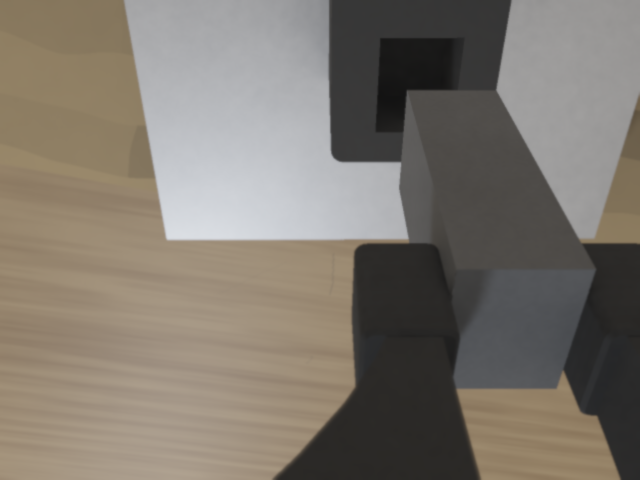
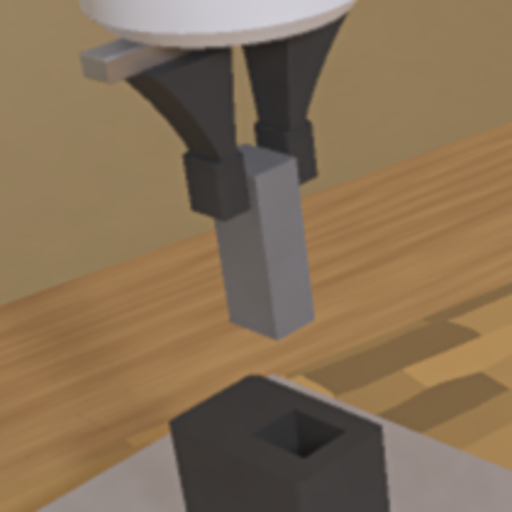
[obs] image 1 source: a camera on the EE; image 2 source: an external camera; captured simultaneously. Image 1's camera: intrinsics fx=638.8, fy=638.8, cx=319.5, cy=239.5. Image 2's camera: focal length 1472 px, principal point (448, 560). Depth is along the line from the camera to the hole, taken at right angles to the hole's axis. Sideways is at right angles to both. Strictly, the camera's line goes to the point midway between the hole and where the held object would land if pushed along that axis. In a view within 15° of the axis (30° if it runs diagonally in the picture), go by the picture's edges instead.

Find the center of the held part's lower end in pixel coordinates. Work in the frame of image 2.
(272, 321)
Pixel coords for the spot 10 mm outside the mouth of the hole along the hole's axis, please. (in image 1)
(423, 105)
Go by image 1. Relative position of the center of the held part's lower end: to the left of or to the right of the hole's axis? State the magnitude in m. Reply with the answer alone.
0.0018 m right
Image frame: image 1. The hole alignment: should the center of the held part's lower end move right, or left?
Left
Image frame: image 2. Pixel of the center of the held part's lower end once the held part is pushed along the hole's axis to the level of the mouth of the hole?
(287, 428)
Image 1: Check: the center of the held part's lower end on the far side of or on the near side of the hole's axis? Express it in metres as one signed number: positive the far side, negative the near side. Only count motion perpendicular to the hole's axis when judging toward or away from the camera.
-0.0045
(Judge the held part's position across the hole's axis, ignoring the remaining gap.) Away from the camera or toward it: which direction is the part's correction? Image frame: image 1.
Away from the camera.
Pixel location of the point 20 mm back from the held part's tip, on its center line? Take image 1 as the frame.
(466, 203)
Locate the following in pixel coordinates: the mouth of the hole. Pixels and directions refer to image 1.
(417, 87)
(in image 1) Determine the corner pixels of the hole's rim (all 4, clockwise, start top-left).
(380, 37), (464, 37), (452, 132), (375, 132)
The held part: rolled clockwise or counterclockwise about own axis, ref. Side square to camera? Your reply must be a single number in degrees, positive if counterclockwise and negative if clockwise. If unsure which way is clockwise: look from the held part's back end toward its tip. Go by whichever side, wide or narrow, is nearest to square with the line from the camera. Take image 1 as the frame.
-23
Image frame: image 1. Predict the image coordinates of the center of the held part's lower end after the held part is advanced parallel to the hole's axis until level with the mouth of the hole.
(419, 66)
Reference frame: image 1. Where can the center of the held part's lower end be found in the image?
(445, 141)
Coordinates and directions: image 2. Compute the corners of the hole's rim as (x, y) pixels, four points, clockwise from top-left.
(250, 435), (293, 408), (347, 431), (304, 459)
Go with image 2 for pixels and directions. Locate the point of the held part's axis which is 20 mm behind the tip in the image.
(263, 256)
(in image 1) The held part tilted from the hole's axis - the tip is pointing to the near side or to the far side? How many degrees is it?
0°
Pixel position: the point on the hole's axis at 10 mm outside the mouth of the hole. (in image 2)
(294, 404)
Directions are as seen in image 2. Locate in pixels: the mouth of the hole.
(298, 433)
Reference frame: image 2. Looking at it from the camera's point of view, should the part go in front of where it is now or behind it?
front
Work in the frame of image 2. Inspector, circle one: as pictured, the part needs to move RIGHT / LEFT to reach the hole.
Right
